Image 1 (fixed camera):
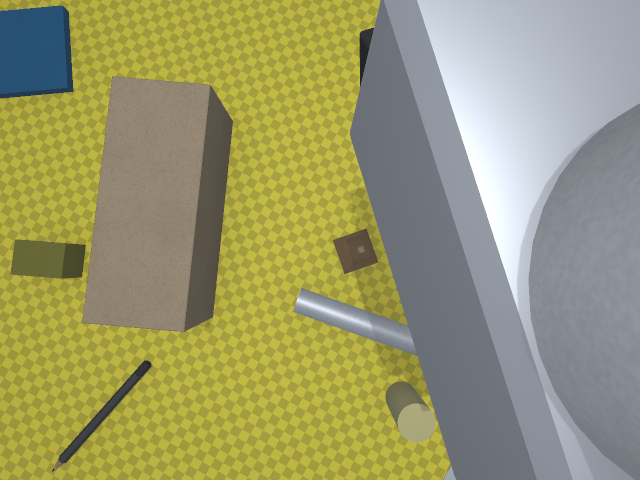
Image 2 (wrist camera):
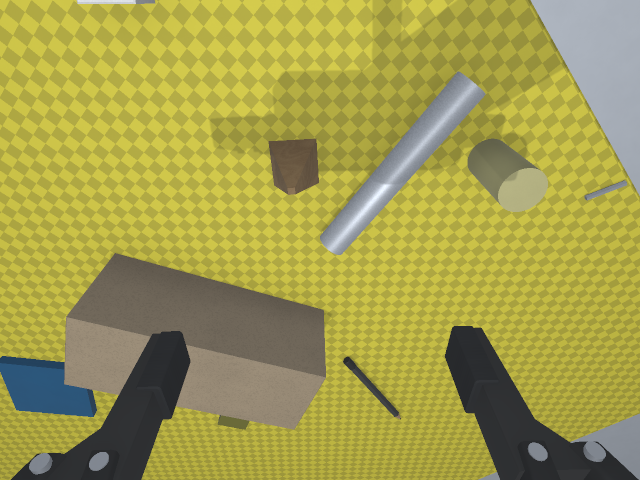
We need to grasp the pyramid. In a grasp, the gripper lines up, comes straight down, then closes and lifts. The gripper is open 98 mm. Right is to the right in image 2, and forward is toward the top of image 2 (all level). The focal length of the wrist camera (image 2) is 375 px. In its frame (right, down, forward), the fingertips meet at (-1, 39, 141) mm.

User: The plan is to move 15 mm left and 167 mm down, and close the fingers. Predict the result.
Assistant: It's held firmly, and lifts cleanly.
